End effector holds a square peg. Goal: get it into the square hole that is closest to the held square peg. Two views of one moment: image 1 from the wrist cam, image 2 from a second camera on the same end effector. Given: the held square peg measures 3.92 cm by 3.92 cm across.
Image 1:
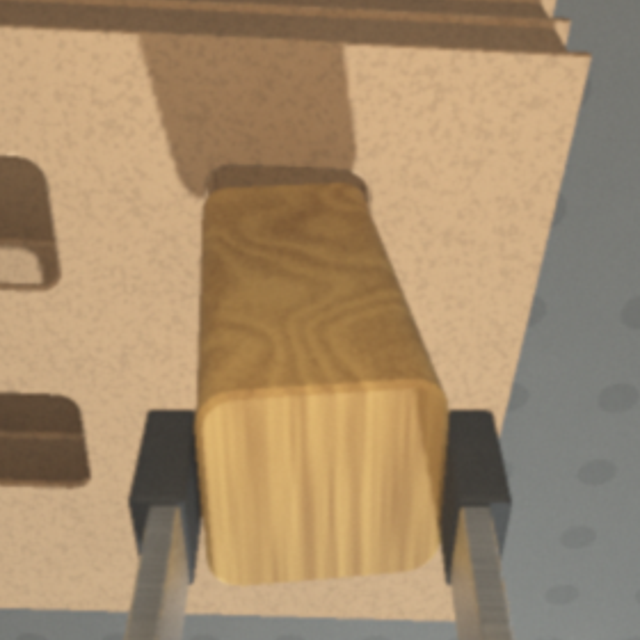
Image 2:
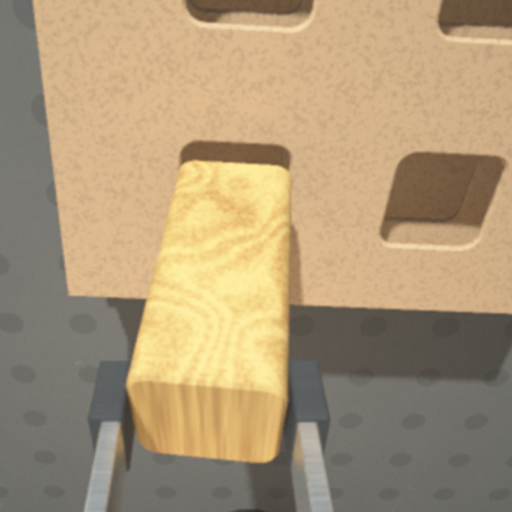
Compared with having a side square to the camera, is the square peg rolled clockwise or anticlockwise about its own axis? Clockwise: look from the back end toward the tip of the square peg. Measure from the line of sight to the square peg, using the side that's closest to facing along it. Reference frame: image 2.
Anticlockwise
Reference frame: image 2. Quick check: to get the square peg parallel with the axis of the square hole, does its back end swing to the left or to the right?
Right
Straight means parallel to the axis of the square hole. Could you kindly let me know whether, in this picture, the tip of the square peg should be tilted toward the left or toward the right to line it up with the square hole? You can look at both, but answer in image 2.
The tip should be tilted toward the left.
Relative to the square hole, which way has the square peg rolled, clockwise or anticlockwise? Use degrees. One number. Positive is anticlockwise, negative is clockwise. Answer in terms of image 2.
3
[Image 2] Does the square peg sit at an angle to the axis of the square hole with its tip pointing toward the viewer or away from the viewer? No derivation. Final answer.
Toward
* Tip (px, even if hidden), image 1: [285, 258]
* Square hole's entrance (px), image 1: [286, 237]
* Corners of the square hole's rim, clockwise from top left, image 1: [206, 166], [370, 173], [358, 302], [210, 296]
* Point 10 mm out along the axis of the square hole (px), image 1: [285, 260]
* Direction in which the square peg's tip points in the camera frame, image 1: [-0.11, -0.44, 0.89]
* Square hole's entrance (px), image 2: [233, 194]
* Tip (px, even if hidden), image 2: [233, 206]
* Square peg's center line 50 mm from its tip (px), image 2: [220, 312]
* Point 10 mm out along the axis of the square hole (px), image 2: [234, 207]
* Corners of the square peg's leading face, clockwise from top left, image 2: [180, 160], [290, 167], [280, 246], [185, 240]
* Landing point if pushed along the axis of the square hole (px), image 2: [233, 194]
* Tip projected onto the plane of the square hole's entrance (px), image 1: [286, 237]
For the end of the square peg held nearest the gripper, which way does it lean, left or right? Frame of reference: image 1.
right
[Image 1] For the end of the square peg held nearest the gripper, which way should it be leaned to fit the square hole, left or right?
left
